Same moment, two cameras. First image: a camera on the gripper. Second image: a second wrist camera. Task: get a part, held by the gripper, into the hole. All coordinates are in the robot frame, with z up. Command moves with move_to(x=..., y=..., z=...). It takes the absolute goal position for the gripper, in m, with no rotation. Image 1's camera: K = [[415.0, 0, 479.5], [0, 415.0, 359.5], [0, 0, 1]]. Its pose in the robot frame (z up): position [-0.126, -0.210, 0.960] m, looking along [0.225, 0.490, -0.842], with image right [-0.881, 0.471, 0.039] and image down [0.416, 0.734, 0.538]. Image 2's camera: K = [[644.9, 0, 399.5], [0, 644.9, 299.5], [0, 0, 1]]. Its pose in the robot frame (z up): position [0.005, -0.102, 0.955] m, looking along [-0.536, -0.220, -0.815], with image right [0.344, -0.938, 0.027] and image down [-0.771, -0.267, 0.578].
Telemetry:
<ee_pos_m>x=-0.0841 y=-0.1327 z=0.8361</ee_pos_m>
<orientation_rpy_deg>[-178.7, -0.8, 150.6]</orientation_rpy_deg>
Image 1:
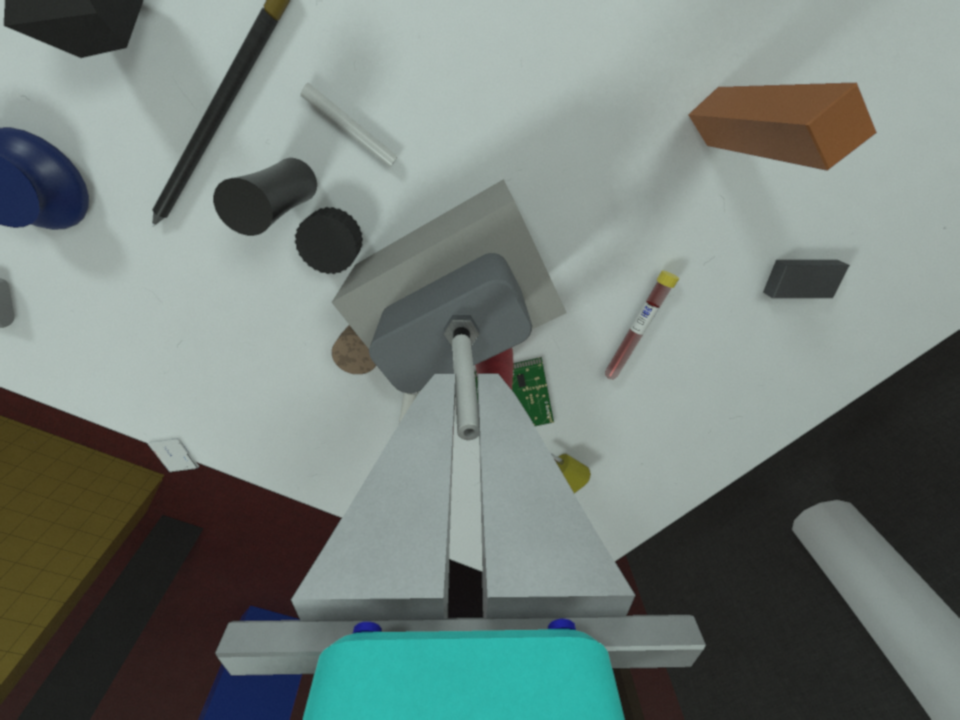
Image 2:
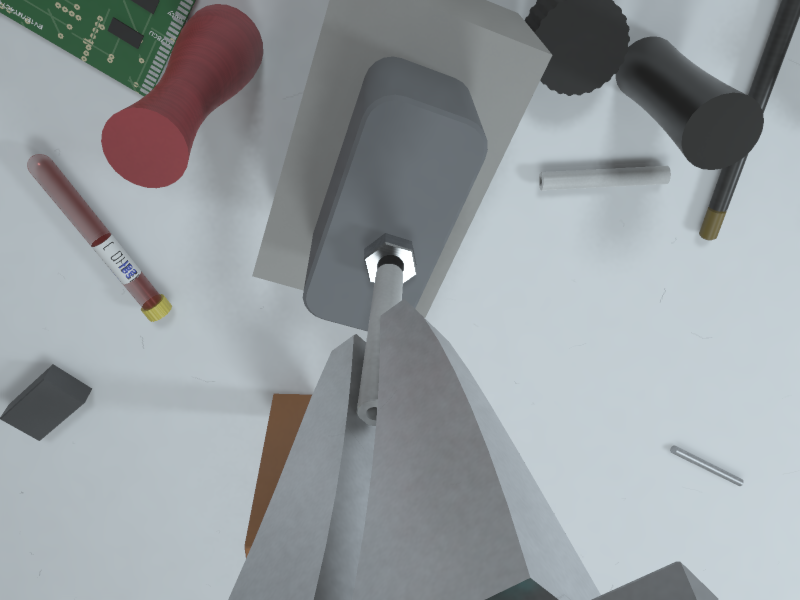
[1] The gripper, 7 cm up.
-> move_to(x=-0.0841, y=-0.1327, z=0.9061)
